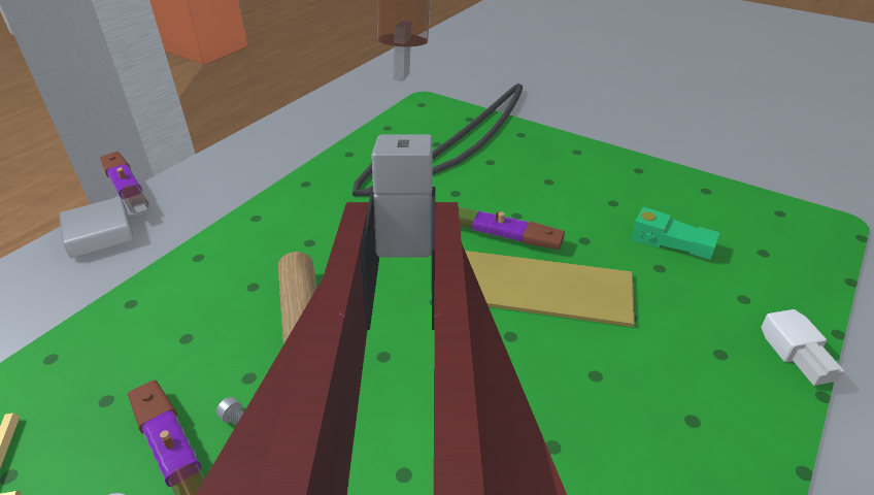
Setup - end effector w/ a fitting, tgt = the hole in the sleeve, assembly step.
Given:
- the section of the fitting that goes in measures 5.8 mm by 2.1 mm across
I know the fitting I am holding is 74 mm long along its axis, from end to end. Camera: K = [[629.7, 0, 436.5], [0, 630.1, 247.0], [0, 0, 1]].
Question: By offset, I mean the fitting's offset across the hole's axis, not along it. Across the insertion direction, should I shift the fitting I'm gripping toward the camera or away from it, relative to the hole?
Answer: I should shift it away from the camera.

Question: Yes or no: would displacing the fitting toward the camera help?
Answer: No

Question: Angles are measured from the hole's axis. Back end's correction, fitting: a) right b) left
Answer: b

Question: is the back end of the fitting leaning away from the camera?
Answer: no
